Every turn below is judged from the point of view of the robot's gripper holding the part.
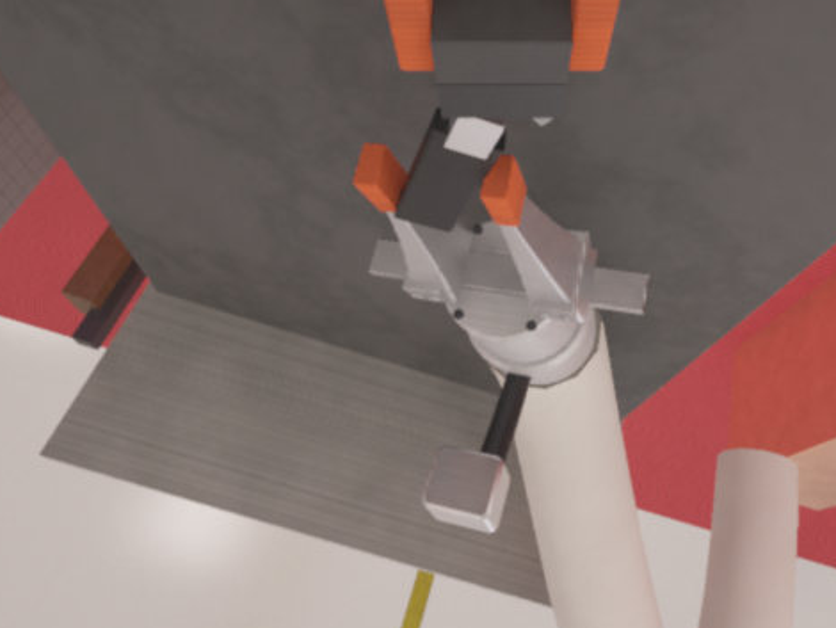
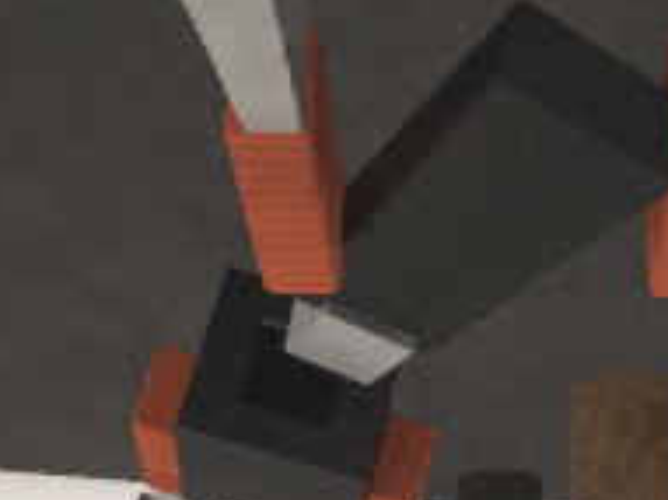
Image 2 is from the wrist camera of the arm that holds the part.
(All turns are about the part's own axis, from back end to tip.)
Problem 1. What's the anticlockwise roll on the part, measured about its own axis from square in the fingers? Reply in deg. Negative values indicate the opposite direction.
-11

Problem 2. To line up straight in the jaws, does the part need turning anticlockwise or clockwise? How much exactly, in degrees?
Anticlockwise, 11°
